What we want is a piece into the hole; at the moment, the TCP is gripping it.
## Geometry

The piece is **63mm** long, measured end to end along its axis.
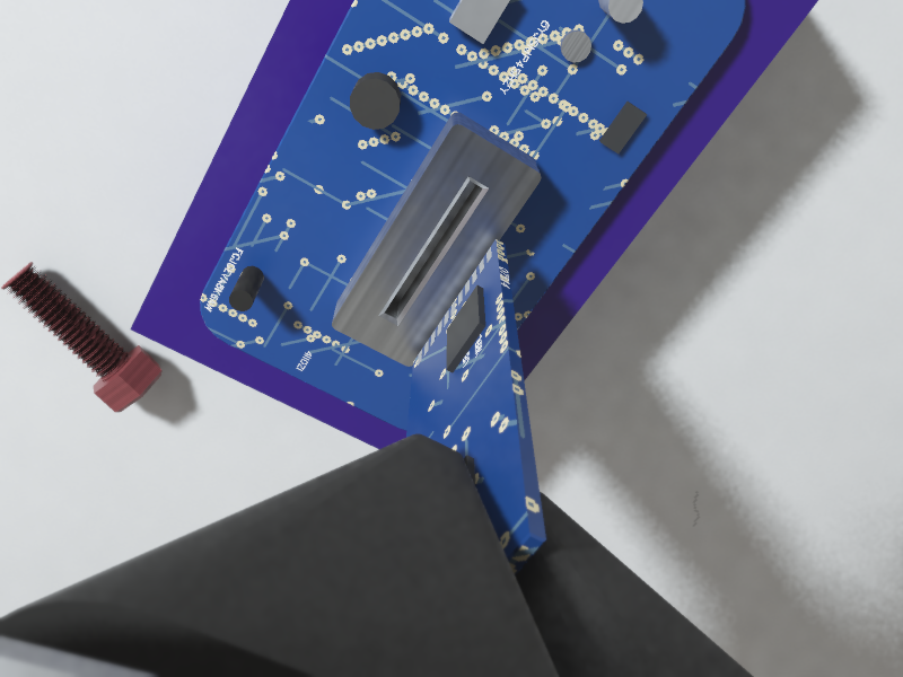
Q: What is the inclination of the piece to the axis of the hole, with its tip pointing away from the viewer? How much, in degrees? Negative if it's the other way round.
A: +1

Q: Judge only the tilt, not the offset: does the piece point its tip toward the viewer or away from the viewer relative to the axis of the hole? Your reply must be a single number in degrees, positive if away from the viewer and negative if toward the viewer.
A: +1

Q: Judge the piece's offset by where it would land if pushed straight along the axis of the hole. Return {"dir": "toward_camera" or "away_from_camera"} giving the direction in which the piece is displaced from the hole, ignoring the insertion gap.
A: {"dir": "away_from_camera"}

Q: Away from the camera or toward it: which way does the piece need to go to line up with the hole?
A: toward

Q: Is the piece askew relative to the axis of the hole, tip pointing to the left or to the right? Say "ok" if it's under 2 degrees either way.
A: ok

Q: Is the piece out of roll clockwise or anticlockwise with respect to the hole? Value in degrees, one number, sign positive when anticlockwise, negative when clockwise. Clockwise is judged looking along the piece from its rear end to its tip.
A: +1

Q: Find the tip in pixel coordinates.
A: [457, 304]

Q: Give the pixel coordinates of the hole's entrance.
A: [431, 254]

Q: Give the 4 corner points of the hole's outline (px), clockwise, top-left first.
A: [469, 182], [483, 189], [396, 321], [384, 314]

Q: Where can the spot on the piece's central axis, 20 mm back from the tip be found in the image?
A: [457, 371]

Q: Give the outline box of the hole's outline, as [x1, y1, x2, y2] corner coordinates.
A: [384, 182, 483, 321]

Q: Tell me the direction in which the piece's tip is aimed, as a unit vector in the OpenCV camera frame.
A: [0.01, -0.47, 0.88]

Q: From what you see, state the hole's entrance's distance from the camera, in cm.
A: 12.4 cm

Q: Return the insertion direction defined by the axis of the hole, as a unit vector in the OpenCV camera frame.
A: [0.00, -0.48, 0.88]

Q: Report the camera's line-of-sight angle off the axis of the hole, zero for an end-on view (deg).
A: 23

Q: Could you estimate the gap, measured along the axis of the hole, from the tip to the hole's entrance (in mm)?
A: 1

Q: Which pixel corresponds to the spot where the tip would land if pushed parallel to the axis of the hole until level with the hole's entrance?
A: [457, 301]
